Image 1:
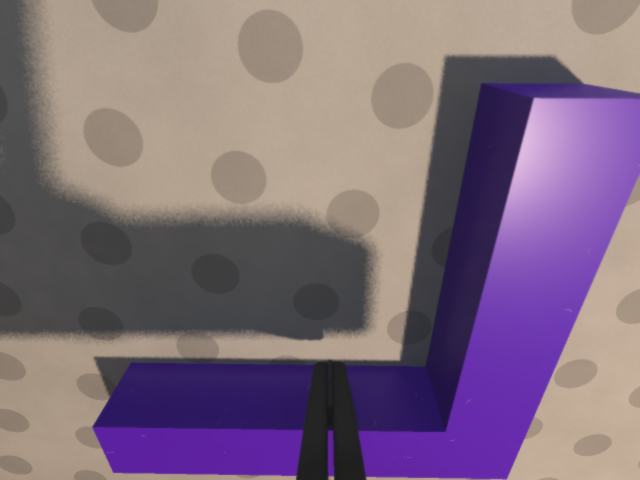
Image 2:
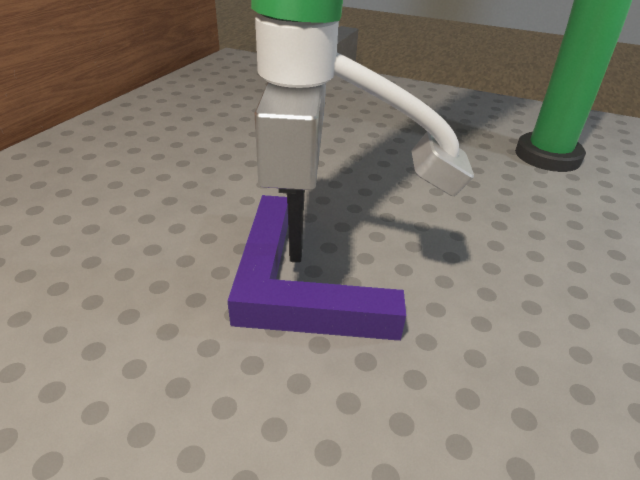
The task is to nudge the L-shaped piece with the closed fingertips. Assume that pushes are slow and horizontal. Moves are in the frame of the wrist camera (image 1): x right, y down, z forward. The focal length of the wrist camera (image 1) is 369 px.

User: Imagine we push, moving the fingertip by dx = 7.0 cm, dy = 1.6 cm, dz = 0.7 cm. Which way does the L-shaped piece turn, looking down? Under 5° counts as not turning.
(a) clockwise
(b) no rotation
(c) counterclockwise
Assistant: b
